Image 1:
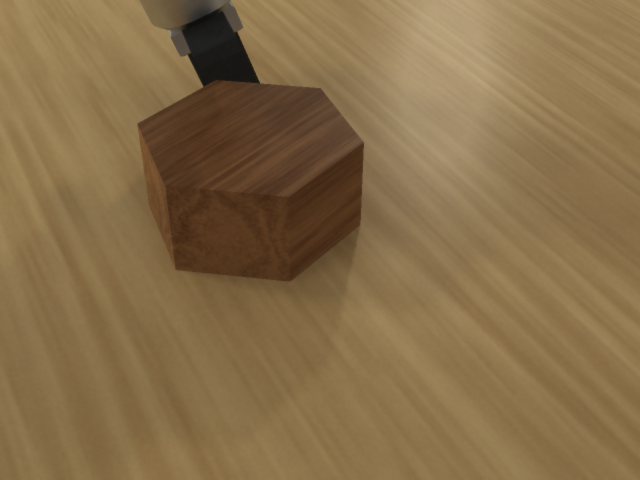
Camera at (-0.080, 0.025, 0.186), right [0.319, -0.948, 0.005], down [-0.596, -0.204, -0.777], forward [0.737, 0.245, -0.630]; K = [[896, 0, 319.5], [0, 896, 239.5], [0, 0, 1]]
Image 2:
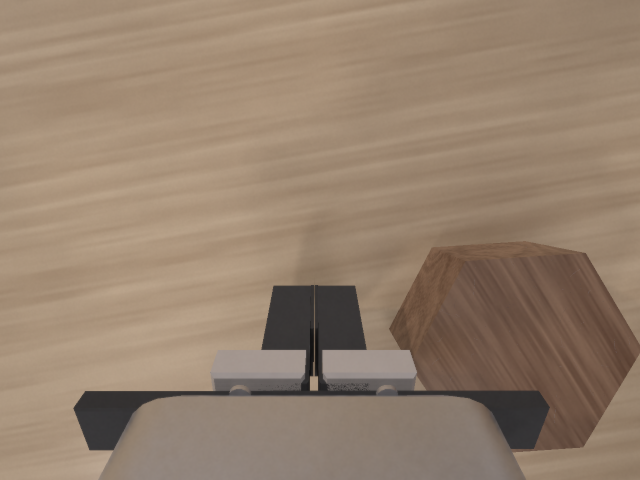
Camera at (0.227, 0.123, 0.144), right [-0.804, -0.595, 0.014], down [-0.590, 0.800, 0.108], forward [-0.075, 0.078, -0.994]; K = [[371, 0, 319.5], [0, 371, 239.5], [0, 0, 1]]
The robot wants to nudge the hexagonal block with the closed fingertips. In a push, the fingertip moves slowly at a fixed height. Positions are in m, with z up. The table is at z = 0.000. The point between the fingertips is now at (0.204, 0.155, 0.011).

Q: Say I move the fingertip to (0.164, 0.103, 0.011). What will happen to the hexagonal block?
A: It slides, and turns clockwise by about 25° (seen from above).
